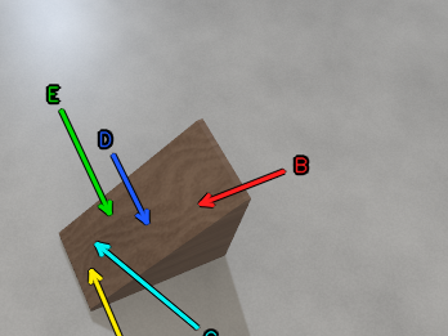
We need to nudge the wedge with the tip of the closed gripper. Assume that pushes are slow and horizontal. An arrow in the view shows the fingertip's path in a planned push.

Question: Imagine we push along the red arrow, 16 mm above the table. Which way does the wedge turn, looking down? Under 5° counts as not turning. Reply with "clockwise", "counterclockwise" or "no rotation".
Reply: no rotation
